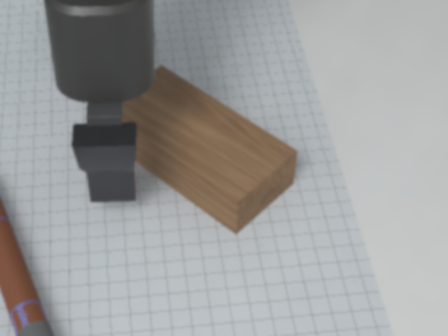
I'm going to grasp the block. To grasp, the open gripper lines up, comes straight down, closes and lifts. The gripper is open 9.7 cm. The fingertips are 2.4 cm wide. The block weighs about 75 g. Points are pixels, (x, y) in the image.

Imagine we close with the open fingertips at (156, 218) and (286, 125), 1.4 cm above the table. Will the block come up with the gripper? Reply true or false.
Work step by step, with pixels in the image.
Way in: clear.
The fingers overlap it by 1.3 cm from their tips.
Width at the pads: 4.7 cm
Once gripped, the pads press on it head-on.
Weight: about 75 g
Center of mass: (196, 144), 2.4 cm horizontally from the middle of where it's gripped
The pads can hold that.
Answer: true
